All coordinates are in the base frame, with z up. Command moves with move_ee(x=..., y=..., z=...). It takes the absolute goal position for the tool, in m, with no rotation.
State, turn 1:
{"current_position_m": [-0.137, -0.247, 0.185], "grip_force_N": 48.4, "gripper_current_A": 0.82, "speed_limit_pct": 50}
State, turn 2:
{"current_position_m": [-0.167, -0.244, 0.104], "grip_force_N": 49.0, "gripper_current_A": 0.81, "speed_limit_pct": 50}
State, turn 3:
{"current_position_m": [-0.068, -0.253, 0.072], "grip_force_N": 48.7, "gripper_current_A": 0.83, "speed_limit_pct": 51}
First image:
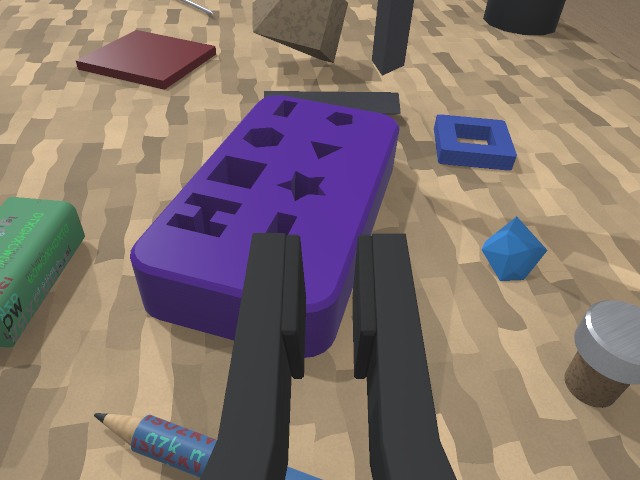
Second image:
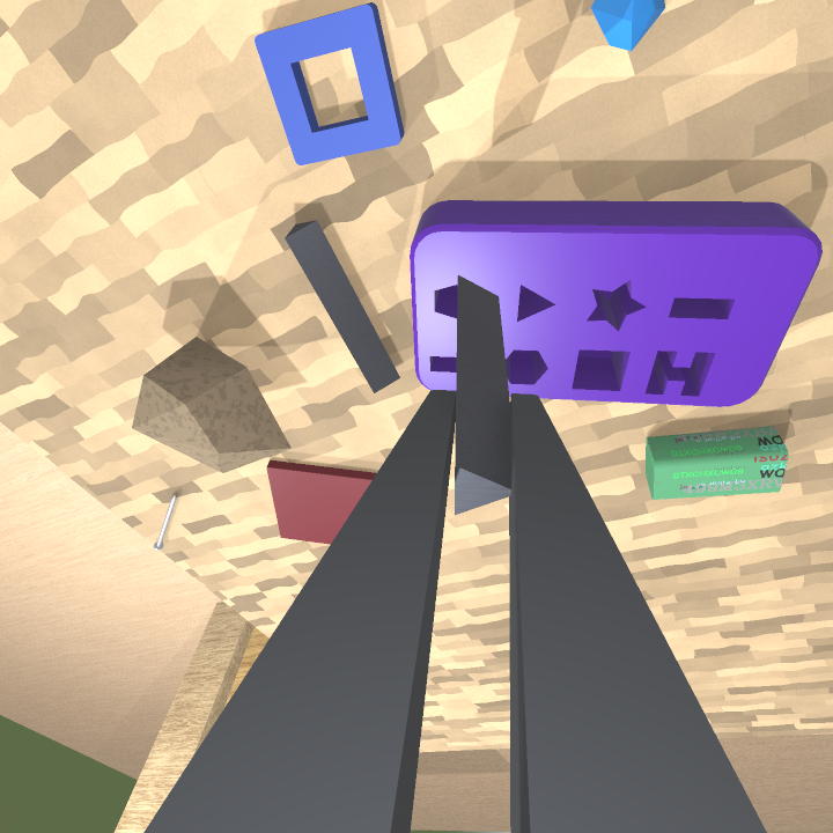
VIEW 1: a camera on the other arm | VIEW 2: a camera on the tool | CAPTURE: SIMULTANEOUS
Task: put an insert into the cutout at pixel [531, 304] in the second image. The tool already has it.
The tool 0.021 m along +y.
move_ee(x=-0.068, y=-0.232, z=0.072)

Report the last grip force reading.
48.7 N

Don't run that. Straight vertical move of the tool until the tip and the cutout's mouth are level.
move_ee(x=-0.068, y=-0.253, z=0.039)
